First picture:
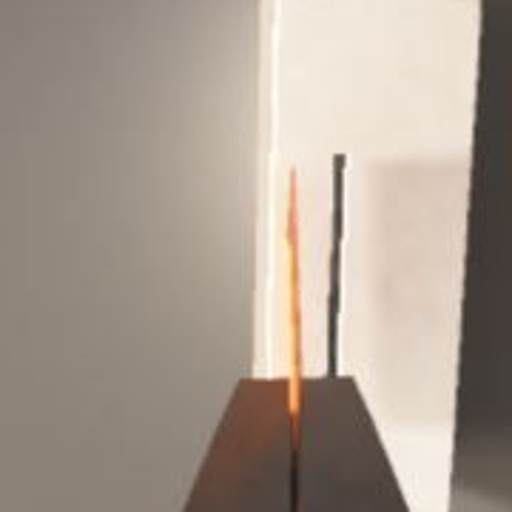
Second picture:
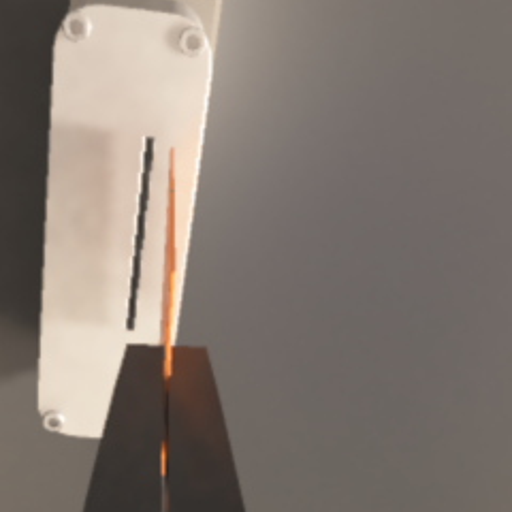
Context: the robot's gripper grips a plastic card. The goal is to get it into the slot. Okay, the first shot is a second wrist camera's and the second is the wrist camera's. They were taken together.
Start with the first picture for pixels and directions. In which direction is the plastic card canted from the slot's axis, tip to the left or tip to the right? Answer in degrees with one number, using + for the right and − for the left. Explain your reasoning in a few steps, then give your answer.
Tip at (298, 304)
50 mm back along its center line: (298, 378)
If it were straight, that would be at (298, 378)
The difference has a component of 0.0 px to the right
At about 6.65 px/mm, that's 0.0 / 6.65 = 0.0 mm
Its back end leans asin(0.0 / 50) = 0° that way
=> 0

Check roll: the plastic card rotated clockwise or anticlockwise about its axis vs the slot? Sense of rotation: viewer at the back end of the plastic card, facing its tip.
Anticlockwise
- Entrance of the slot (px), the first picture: (335, 292)
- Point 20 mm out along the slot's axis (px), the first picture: (339, 315)
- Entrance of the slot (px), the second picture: (138, 239)
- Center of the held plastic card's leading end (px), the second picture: (166, 249)
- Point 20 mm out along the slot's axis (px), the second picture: (136, 265)
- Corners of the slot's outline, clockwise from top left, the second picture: (144, 136), (154, 138), (133, 331), (125, 330)
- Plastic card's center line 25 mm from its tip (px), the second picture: (165, 284)
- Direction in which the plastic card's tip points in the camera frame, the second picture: [0.00, -0.49, 0.87]
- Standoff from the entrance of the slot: 7.8 mm
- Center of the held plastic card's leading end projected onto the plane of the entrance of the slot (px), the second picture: (166, 239)
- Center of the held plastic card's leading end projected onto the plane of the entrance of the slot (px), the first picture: (298, 295)

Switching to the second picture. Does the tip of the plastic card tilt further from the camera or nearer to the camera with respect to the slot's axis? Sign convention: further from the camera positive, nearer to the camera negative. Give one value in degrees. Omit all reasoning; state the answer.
0
